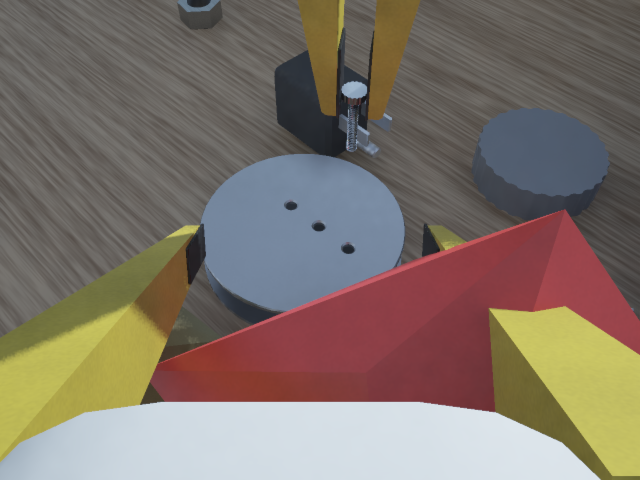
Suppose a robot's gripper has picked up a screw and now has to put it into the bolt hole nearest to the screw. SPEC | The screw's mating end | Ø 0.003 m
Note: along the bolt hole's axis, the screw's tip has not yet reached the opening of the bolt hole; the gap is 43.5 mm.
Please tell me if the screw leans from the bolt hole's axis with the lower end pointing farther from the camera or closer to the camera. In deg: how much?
0°

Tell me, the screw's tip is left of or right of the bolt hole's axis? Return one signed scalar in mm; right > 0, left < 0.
-0.9

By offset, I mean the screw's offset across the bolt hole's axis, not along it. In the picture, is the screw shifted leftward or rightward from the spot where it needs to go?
It's shifted leftward.

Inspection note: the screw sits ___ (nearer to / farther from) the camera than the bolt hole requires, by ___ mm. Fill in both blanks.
Farther from, 3.0 mm

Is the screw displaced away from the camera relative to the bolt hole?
Yes

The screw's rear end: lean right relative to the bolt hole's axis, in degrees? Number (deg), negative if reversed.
0
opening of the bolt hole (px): (348, 248)
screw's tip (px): (351, 148)
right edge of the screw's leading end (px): (356, 148)
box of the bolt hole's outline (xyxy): [342, 243, 354, 252]
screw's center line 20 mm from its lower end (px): (354, 93)
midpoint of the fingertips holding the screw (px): (353, 108)
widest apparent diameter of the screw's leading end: 10 px
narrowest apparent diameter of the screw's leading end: 7 px
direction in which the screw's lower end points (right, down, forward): [0.00, 0.61, 0.79]
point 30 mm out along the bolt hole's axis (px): (352, 188)
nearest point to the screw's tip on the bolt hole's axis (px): (354, 155)
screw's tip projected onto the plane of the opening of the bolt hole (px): (346, 241)
